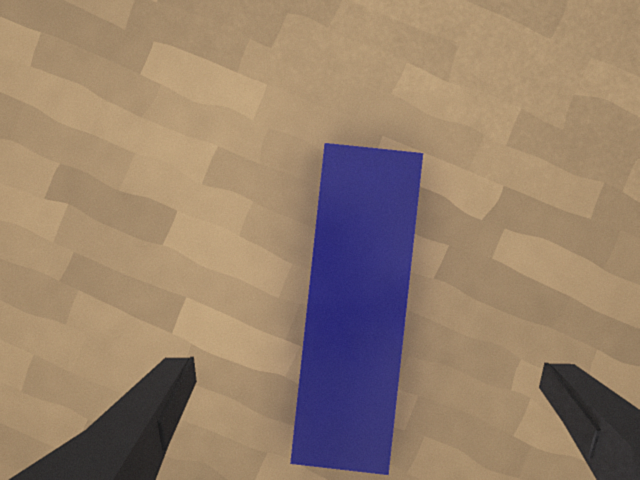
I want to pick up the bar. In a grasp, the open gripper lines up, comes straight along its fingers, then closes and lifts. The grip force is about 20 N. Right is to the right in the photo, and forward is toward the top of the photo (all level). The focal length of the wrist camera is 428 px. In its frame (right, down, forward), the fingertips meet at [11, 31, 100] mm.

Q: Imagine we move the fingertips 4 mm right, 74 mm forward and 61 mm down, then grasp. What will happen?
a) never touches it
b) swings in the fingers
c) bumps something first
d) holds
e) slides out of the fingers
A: a

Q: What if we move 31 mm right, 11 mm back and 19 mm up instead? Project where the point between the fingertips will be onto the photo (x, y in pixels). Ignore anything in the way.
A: [539, 461]

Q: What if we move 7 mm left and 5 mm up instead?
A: [339, 378]

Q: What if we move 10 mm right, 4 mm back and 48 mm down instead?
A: [382, 339]
